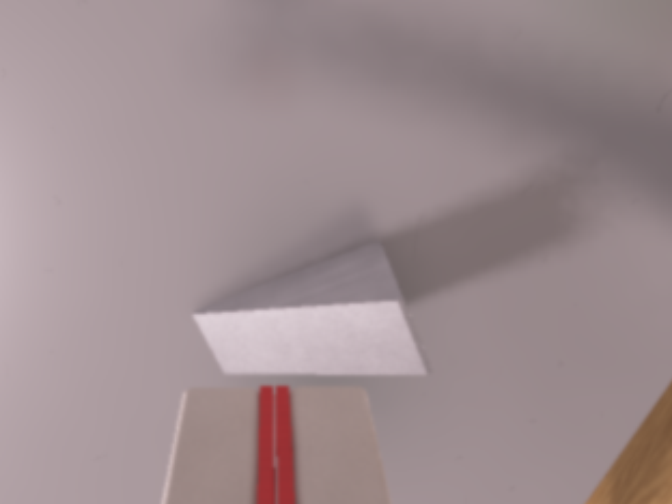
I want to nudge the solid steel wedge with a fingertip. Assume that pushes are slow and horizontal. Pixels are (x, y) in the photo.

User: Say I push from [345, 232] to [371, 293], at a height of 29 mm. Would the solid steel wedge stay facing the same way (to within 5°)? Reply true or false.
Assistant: false

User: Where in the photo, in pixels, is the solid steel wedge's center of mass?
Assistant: [329, 318]

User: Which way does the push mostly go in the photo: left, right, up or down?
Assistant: down
